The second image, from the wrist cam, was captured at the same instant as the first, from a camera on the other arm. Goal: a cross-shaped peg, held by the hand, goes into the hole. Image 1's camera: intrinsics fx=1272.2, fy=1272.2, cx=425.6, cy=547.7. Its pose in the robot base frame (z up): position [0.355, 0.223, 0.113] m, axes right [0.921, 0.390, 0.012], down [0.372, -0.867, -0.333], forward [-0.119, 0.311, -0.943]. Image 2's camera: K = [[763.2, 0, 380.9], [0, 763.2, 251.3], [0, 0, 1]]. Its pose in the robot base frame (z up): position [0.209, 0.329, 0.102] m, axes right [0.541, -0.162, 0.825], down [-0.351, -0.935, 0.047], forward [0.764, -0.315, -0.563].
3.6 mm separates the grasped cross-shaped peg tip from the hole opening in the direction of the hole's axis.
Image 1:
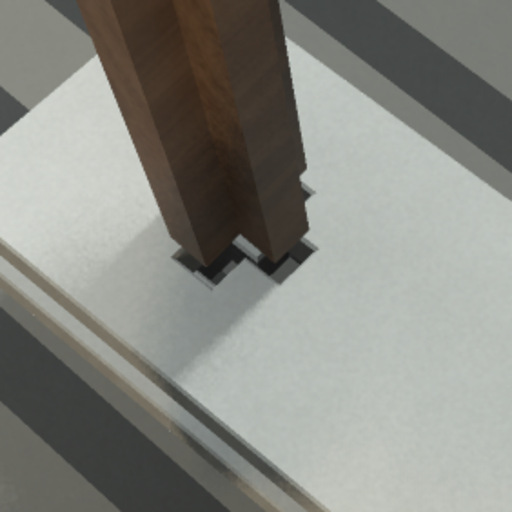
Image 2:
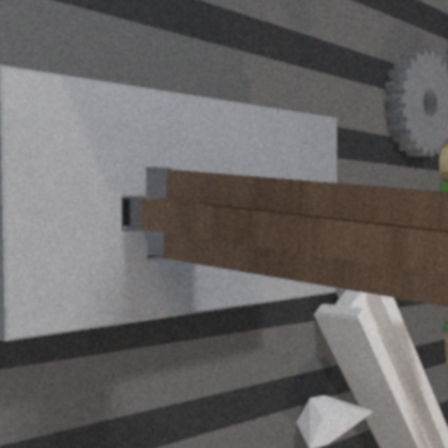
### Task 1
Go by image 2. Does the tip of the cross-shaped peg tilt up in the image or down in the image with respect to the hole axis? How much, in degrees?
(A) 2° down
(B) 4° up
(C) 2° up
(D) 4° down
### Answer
B

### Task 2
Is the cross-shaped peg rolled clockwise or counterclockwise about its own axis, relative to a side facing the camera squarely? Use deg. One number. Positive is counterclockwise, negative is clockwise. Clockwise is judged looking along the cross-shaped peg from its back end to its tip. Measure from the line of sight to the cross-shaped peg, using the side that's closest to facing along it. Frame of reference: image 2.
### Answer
+5

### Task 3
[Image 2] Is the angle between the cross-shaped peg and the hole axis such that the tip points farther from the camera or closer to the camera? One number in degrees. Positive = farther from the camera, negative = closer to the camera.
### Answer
-3

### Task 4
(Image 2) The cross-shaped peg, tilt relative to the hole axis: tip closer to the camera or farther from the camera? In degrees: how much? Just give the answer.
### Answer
Closer, 3°

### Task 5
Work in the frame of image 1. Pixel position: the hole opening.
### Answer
[244, 224]

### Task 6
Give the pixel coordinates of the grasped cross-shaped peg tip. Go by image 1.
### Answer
[240, 207]

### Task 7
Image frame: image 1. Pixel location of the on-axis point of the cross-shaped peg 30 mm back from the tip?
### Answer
[195, 43]

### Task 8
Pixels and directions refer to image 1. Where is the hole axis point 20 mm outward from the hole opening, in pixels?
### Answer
[221, 116]

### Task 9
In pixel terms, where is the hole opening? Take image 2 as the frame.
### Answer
[160, 213]

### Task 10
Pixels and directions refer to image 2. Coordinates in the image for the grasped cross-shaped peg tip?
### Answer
[172, 213]

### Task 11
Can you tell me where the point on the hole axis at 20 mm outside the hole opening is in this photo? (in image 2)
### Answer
[233, 215]

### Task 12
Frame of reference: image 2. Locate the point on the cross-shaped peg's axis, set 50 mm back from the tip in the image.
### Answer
[393, 241]

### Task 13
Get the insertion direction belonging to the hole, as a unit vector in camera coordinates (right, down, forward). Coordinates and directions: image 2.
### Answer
[-0.83, -0.05, 0.56]

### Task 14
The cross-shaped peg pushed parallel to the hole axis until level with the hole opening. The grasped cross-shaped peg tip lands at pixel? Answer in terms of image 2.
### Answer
[160, 213]

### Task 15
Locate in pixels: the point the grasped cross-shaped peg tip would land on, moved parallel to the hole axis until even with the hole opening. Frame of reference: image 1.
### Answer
[244, 224]

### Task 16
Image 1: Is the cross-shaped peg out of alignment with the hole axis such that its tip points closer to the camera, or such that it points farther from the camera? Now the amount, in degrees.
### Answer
Farther, 4°
